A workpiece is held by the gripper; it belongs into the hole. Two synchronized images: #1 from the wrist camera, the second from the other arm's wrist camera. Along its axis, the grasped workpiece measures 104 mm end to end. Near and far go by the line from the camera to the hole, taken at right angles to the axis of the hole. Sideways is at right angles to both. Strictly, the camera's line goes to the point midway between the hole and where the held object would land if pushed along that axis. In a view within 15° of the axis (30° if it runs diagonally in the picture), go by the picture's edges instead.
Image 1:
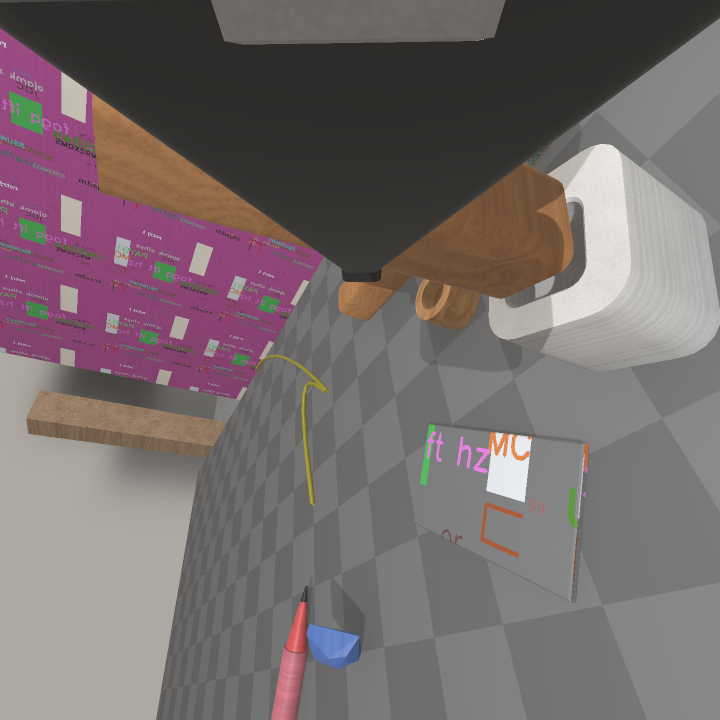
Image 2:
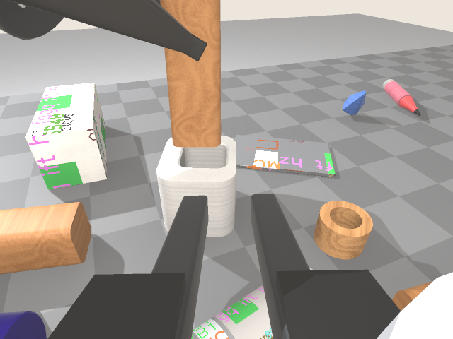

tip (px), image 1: x=524, y=242
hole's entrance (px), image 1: x=538, y=255
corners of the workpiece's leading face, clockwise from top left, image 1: x=483, y=224, x=561, y=171, x=576, y=265, x=491, y=304
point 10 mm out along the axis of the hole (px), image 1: x=515, y=244
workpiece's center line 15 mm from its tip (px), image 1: x=486, y=228
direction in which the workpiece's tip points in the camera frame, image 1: [0.87, 0.12, 0.47]
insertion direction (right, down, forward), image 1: [0.87, 0.25, 0.43]
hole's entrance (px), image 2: x=204, y=154
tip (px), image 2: x=197, y=138
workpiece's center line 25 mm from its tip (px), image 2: x=196, y=97
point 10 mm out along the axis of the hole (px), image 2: x=203, y=140
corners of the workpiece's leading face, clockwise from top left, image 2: x=177, y=130, x=221, y=130, x=220, y=147, x=171, y=147
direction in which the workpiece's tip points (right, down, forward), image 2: [-0.01, 0.88, 0.47]
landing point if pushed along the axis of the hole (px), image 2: x=198, y=152
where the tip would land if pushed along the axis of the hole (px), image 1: x=548, y=255
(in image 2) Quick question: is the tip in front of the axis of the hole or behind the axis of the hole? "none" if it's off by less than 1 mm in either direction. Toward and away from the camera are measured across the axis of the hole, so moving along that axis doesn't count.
behind
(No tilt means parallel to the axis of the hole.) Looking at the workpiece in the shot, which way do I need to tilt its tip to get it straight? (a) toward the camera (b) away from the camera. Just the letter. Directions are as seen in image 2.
b
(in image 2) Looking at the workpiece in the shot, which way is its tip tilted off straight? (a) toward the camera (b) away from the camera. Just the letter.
a
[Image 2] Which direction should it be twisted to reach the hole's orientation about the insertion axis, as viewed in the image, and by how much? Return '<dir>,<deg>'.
clockwise,2
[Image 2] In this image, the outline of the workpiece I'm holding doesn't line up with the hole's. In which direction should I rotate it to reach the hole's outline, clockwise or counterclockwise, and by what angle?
Clockwise, 2°.
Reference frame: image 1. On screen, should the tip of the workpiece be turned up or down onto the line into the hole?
down
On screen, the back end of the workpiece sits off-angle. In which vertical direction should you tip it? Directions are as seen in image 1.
Up
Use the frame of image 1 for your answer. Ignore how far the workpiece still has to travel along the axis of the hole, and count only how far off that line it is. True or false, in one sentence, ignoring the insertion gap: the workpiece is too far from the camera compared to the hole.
False, it is not too far from the camera.
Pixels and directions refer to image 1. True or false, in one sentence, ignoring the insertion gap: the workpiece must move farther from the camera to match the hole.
True, it must move farther from the camera.
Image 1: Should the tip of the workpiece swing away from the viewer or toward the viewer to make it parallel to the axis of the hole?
toward
